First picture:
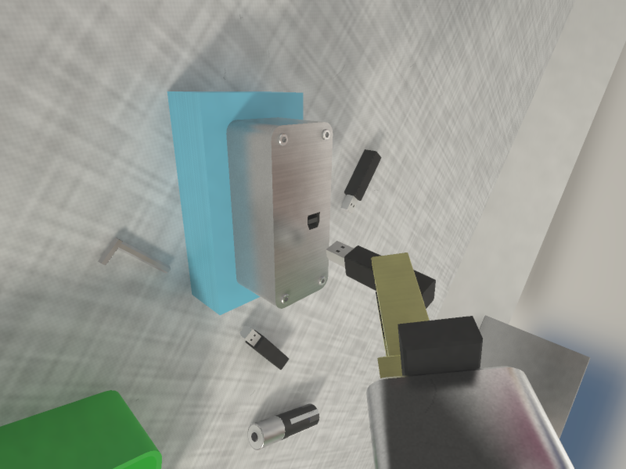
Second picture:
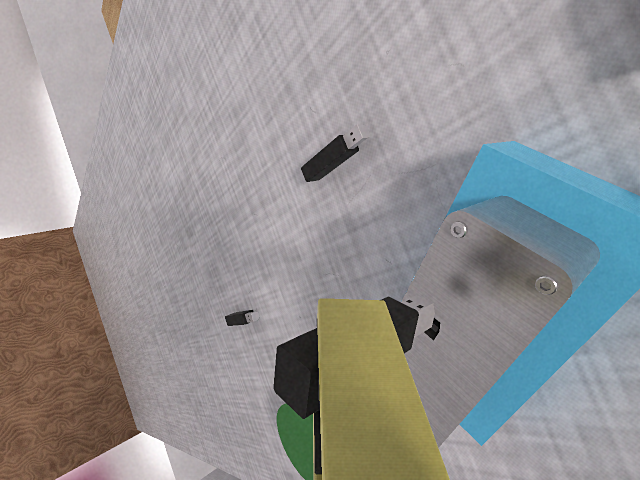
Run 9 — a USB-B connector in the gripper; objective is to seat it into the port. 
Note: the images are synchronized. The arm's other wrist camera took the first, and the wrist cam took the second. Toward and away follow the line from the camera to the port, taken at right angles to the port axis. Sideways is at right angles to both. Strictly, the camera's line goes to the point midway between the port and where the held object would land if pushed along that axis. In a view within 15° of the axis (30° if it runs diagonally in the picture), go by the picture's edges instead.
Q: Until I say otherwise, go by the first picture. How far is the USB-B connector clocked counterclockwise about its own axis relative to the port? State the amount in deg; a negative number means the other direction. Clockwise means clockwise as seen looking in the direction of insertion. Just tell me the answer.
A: 17
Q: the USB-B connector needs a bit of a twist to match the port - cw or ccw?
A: cw
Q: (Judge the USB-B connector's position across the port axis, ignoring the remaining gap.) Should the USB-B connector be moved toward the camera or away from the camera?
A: toward the camera
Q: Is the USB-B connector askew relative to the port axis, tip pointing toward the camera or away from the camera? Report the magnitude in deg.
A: toward, 3°
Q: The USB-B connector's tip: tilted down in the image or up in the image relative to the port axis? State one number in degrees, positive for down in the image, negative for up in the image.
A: -3
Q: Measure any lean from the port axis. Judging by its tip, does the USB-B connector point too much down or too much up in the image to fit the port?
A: up
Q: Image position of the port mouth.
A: (313, 221)
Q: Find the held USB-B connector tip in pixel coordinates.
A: (331, 250)
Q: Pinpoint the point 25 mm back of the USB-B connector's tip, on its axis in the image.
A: (375, 271)
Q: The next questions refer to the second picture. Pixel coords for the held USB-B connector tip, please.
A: (422, 309)
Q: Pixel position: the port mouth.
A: (428, 324)
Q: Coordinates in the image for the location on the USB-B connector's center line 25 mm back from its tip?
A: (370, 338)
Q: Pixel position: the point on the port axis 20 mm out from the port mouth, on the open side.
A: (392, 349)
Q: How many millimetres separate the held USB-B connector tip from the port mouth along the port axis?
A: 11.6 mm
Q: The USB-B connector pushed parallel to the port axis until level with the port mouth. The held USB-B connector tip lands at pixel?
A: (442, 297)
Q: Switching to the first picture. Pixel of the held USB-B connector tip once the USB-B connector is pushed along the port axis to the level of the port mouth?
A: (314, 243)
